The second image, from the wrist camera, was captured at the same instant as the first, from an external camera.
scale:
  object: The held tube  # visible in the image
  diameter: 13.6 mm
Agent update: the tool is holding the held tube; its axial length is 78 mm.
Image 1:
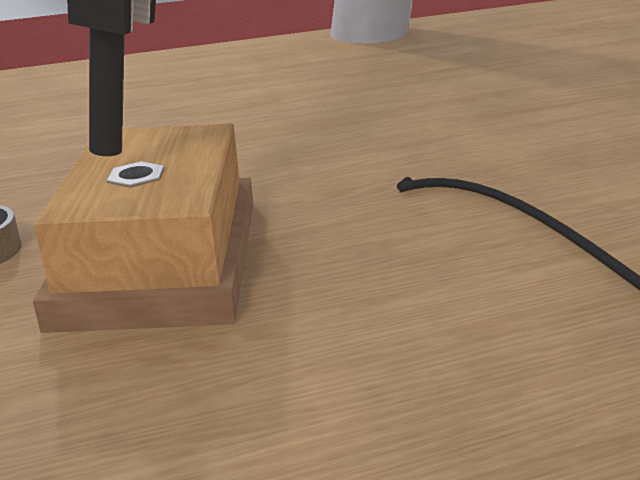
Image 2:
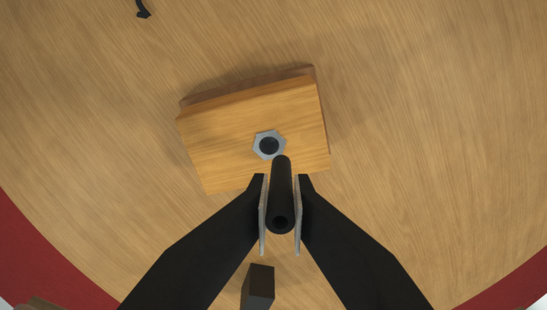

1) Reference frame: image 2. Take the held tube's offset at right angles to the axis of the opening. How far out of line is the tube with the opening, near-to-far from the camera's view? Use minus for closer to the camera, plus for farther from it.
+8.0 mm
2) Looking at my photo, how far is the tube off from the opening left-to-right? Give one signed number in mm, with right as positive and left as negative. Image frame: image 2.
+8.2 mm
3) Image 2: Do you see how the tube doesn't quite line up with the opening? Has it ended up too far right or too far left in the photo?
It's ended up too far right.
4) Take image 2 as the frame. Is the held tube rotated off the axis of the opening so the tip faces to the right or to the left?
right
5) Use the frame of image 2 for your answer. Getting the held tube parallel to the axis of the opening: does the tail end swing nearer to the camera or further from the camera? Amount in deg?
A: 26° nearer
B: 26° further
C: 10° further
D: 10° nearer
C
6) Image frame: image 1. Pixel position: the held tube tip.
(105, 150)
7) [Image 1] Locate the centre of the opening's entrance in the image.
(135, 172)
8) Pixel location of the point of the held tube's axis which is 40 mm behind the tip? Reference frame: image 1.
(106, 58)
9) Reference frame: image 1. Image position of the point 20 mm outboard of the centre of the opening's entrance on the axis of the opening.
(128, 129)
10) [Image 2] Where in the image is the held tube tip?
(281, 163)
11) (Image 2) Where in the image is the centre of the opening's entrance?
(269, 145)
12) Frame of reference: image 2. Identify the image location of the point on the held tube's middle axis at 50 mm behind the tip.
(280, 194)
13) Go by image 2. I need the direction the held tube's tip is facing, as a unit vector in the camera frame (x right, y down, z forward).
[0.03, -0.30, 0.95]
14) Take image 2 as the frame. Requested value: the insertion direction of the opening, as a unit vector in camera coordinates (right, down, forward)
[-0.02, -0.46, 0.89]
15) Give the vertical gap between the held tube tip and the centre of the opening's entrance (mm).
13.5 mm
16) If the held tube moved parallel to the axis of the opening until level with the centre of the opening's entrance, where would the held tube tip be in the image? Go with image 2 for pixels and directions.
(280, 154)
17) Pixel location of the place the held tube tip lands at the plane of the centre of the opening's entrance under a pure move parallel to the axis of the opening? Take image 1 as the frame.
(111, 179)
